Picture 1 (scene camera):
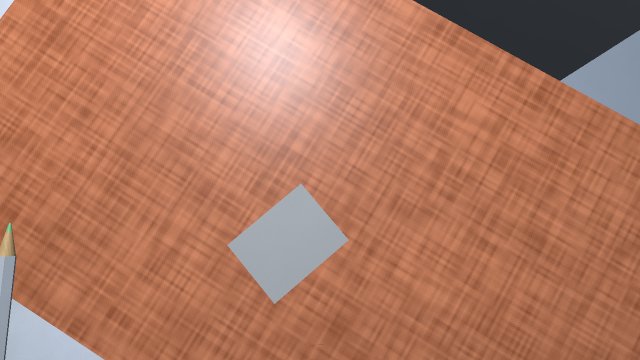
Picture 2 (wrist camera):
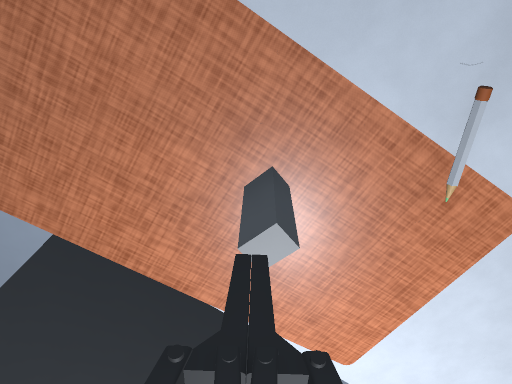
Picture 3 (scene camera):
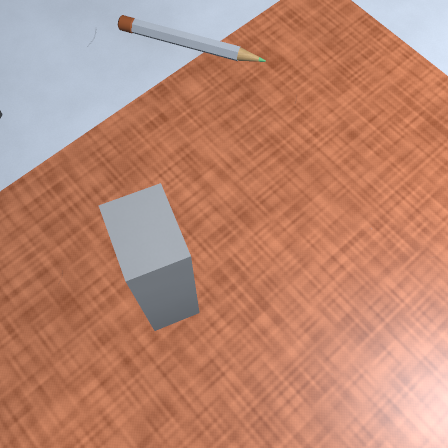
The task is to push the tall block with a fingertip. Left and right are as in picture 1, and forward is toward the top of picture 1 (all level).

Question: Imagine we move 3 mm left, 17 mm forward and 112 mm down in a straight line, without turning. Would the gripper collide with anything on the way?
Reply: Yes
